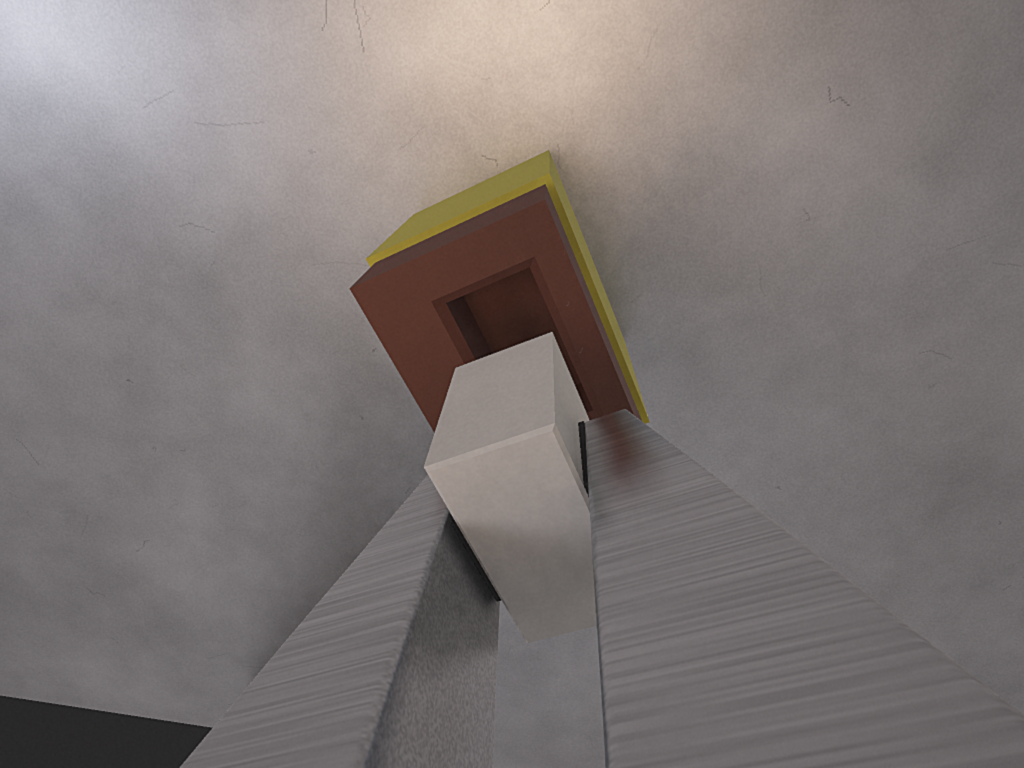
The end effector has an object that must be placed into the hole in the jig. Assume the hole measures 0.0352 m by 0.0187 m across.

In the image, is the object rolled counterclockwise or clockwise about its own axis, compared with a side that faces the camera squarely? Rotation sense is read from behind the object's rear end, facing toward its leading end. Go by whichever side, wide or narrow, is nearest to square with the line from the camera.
Counterclockwise
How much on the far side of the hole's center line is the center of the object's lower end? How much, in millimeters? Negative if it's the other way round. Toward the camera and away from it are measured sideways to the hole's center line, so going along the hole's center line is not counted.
+3.8
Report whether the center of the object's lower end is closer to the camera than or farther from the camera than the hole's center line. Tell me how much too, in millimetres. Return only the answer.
Farther, 3.8 mm
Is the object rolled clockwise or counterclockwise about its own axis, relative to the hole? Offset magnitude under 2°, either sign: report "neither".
neither
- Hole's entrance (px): [522, 362]
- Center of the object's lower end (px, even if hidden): [540, 429]
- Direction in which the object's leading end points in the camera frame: [0.05, -0.45, 0.89]
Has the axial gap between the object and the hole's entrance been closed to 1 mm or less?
No
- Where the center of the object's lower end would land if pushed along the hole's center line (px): [541, 380]
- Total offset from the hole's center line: 5.8 mm
